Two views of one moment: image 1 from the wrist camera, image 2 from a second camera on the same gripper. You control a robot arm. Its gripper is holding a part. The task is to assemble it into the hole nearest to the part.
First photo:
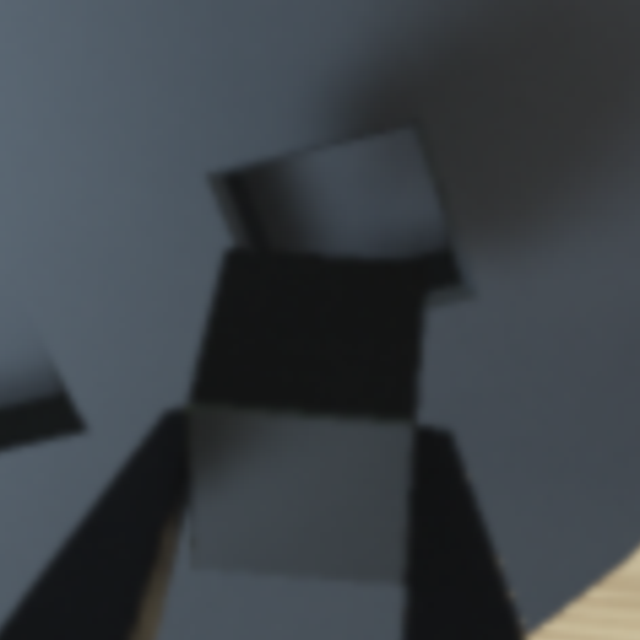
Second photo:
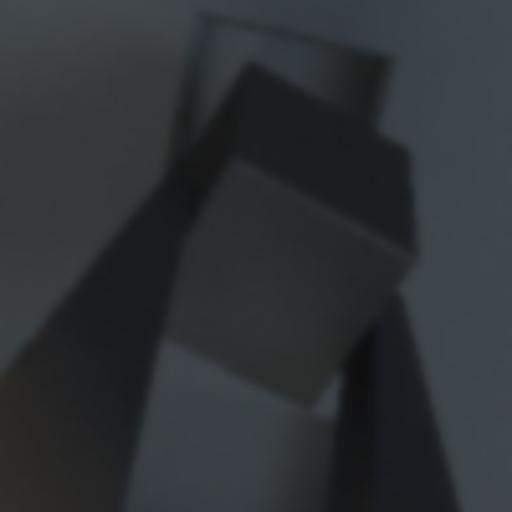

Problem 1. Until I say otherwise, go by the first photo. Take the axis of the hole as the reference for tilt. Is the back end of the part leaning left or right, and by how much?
Left, 3°

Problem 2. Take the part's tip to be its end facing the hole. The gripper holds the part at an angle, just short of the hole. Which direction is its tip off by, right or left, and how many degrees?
Right, 3 degrees
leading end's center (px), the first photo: (324, 334)
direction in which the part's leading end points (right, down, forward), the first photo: [0.01, -0.62, 0.79]
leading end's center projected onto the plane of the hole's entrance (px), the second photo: (293, 123)
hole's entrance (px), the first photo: (344, 236)
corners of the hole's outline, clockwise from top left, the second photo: (204, 22), (383, 64), (343, 226), (170, 187)
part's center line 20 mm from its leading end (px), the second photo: (273, 272)
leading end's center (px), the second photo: (281, 176)
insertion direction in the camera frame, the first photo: [-0.05, -0.63, 0.78]
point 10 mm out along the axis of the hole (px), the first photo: (342, 294)
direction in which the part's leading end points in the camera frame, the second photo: [-0.06, -0.44, 0.89]
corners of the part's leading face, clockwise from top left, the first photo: (225, 245), (430, 259), (418, 418), (227, 403)
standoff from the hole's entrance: 14.5 mm

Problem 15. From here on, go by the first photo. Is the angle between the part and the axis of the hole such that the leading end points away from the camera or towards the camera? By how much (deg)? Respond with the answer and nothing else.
0°
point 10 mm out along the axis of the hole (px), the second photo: (266, 162)

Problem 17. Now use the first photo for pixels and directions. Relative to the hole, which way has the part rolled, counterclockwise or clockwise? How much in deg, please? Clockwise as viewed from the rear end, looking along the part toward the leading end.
clockwise, 19°
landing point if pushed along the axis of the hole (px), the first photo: (329, 248)
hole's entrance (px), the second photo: (274, 126)
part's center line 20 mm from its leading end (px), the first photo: (303, 473)

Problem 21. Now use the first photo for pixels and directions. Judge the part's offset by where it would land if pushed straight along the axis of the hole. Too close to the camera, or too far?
Too far.

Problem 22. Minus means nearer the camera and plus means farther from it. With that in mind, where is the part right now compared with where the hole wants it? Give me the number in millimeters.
+1.4 mm

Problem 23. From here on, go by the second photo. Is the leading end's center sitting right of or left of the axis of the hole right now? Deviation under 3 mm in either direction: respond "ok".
ok

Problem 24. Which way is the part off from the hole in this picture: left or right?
right
